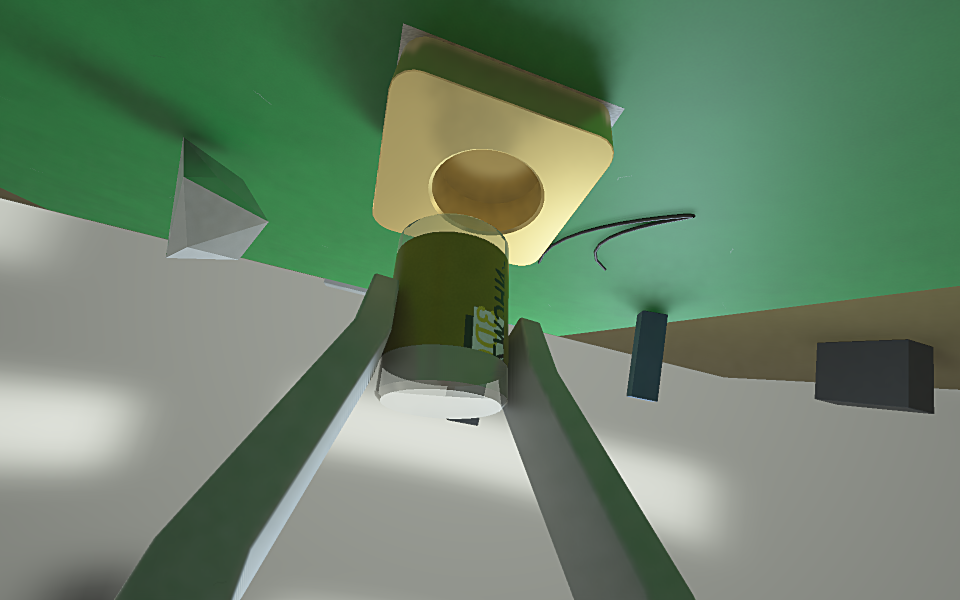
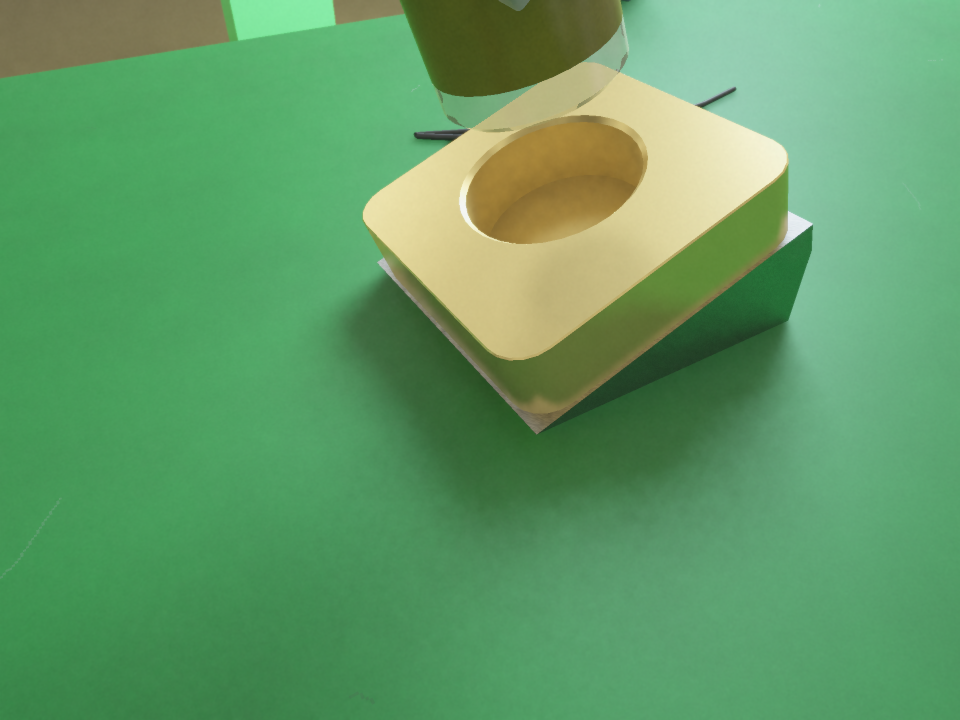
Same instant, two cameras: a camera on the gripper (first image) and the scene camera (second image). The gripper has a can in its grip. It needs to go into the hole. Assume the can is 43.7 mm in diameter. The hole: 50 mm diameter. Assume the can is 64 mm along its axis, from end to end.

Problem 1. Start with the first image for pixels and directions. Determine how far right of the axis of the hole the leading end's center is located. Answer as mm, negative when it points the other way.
-10

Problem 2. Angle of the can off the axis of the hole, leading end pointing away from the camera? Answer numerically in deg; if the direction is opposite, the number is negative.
-3

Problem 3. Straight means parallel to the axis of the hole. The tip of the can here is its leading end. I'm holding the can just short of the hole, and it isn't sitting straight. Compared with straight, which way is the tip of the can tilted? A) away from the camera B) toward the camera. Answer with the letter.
B

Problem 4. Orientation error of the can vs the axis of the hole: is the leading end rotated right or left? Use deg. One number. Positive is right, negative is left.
-4

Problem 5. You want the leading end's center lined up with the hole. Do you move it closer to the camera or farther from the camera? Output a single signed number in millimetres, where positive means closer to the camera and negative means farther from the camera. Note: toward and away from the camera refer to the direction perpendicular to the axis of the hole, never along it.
-4
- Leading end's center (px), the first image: (454, 245)
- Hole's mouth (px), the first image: (485, 197)
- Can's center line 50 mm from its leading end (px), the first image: (444, 364)
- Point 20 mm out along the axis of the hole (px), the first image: (481, 230)
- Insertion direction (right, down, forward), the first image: [0.10, -0.84, 0.53]
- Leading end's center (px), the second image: (534, 82)
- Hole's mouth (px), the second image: (550, 175)
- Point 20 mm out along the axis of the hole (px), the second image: (531, 112)
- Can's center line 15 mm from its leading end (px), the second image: (516, 17)
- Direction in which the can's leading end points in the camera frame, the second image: [0.32, 0.66, 0.68]
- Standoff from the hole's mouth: 33 mm
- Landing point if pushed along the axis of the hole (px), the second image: (567, 195)
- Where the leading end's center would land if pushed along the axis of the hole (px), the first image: (464, 186)
